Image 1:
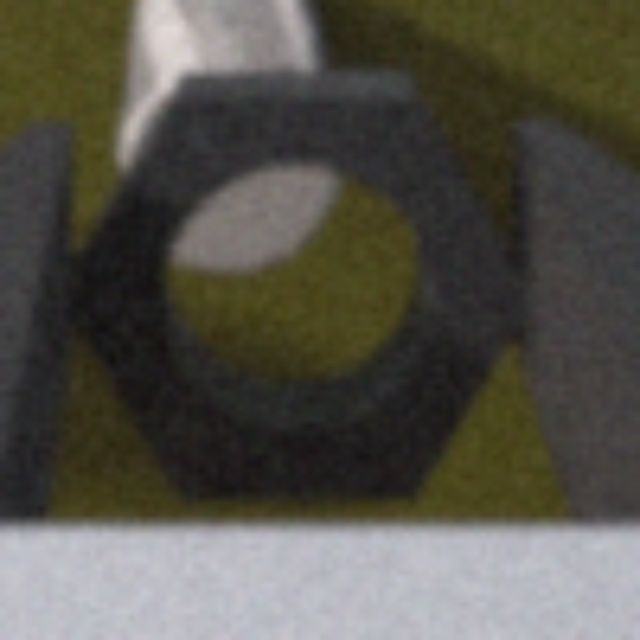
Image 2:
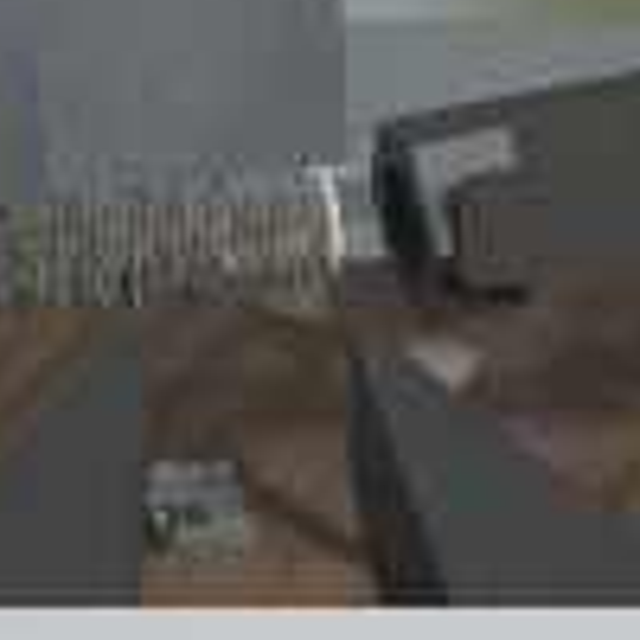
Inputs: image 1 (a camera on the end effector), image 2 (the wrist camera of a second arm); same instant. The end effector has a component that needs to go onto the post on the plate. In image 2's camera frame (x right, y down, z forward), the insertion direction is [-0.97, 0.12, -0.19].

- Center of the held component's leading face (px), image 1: (292, 259)
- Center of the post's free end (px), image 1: (230, 170)
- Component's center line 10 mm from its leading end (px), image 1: (296, 288)
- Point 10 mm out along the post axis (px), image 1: (231, 208)
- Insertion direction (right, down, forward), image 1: [0.00, -0.20, 0.98]
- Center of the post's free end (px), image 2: (325, 222)
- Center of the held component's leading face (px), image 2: (402, 224)
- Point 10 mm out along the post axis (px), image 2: (397, 213)
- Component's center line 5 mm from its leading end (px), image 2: (437, 216)
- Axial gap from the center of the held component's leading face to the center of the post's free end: 12 mm
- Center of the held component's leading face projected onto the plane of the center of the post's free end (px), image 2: (317, 235)
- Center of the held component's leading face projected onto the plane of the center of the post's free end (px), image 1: (288, 211)
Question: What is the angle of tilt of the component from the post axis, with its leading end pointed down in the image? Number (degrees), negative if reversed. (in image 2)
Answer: 6
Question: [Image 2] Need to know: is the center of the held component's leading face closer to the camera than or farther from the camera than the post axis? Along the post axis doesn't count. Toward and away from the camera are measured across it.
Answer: Farther
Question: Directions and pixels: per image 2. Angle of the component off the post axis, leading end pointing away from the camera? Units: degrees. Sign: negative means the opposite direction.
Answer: 2
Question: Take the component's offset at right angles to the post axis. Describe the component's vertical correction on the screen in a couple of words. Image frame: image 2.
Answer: Move it up
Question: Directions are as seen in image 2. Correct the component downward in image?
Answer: No
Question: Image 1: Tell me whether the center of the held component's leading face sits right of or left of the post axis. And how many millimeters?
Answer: 4 mm right
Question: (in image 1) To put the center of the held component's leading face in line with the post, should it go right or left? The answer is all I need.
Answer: Left
